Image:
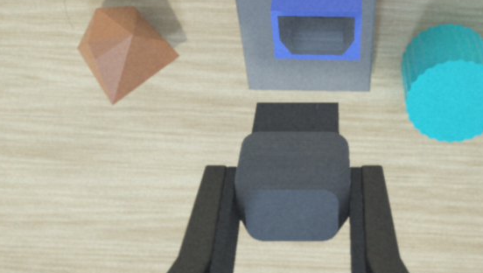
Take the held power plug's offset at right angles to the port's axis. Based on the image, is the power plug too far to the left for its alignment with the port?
Yes
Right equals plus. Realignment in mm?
3 mm
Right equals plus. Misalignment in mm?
-3 mm
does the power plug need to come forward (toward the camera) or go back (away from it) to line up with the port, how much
forward, 4 mm
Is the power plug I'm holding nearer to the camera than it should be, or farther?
It's farther than it should be.
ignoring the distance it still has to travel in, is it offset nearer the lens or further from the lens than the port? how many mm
further from the lens, 4 mm
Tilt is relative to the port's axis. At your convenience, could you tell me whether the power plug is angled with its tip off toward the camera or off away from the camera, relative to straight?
Away
